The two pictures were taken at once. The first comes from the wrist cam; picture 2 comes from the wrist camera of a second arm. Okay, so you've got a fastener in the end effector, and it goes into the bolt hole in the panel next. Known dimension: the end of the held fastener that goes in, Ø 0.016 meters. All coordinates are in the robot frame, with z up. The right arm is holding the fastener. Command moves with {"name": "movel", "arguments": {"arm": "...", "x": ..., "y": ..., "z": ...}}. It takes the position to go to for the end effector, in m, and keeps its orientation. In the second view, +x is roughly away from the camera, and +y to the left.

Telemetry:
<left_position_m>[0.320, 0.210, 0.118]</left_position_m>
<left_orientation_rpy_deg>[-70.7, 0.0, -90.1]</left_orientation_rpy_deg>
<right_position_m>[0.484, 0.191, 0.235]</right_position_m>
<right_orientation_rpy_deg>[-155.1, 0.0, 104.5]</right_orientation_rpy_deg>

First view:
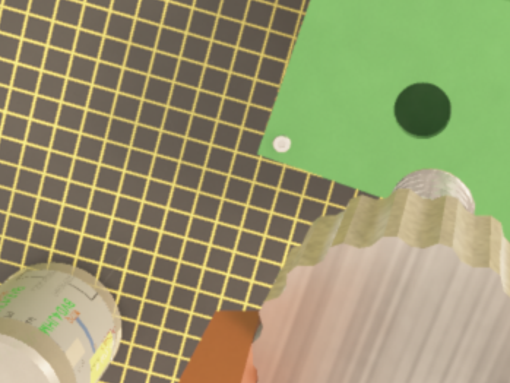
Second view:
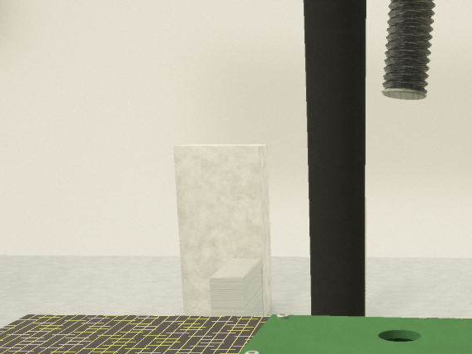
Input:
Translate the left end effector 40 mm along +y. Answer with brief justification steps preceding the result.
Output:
Now at [0.320, 0.210, 0.118]
Move by [0.000, 0.040, 0.000]
x: 0.320 + 0.000 = 0.320
y: 0.210 + 0.040 = 0.250
z: 0.118 + 0.000 = 0.118
Answer: {"name": "movel", "arguments": {"arm": "left", "x": 0.320, "y": 0.250, "z": 0.118}}
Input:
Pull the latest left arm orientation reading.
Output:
[-70.7, 0.0, -90.1]
